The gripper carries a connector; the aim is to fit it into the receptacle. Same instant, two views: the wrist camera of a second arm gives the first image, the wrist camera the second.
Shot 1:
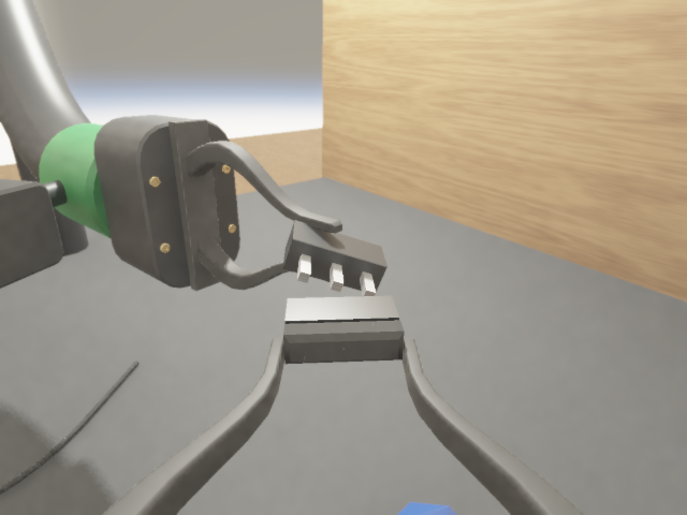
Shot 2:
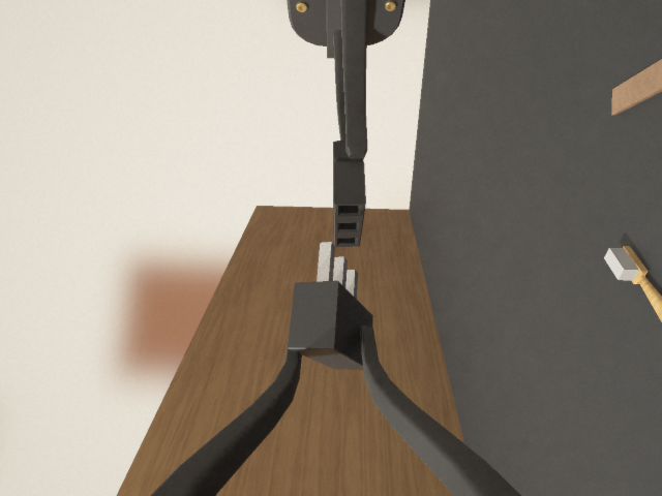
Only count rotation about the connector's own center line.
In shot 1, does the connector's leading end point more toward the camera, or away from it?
Toward
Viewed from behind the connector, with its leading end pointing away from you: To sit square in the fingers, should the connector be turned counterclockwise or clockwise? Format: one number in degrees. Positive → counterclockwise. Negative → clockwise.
-19
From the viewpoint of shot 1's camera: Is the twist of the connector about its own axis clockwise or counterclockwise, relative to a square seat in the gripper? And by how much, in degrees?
Clockwise, 19°
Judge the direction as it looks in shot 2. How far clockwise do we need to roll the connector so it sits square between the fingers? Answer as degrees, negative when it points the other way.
19
